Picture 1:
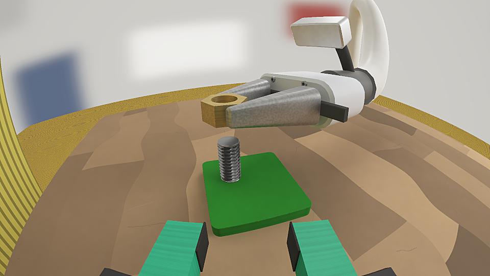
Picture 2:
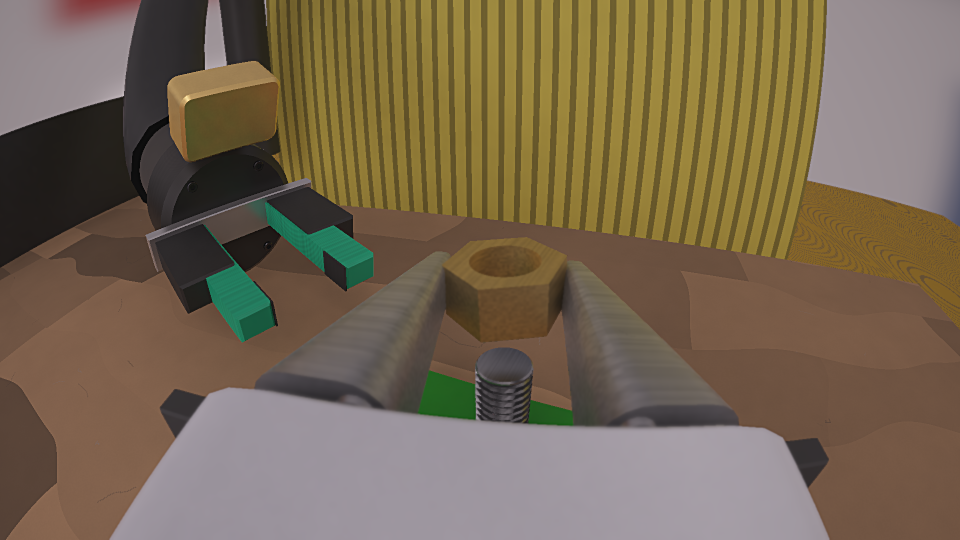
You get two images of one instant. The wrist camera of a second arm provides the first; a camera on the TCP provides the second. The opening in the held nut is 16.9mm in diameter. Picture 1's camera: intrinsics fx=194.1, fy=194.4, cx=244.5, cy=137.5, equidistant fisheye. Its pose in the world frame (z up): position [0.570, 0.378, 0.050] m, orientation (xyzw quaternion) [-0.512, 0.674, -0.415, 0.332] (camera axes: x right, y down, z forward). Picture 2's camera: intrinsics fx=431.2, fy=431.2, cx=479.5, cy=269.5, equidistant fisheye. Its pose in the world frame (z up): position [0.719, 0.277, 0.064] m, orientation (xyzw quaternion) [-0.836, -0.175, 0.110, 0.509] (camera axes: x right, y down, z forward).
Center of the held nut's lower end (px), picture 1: (225, 118)
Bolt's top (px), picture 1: (228, 140)
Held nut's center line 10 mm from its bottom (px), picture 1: (224, 104)
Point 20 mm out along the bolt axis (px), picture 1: (226, 112)
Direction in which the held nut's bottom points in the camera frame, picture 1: [0.00, 0.88, 0.47]
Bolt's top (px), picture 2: (504, 363)
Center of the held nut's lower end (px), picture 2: (506, 310)
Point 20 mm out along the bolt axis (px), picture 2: (506, 299)
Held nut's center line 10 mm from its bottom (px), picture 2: (505, 274)
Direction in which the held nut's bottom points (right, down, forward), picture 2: [0.05, 0.89, 0.45]
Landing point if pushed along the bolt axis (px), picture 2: (504, 360)
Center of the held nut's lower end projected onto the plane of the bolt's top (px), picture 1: (226, 141)

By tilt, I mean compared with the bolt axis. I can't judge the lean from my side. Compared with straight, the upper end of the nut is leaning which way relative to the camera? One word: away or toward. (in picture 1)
toward

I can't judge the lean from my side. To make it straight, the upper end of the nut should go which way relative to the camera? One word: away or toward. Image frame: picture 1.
away

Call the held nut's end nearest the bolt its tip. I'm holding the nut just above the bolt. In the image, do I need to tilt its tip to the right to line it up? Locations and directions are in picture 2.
No

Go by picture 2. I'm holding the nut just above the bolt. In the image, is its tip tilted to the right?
Yes
